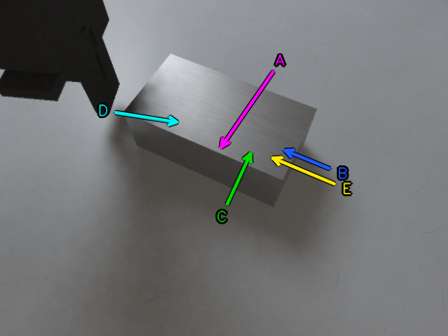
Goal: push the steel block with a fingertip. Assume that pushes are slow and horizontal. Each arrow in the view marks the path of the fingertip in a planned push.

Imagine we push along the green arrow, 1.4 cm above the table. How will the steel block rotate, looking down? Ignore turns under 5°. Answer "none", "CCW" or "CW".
CCW
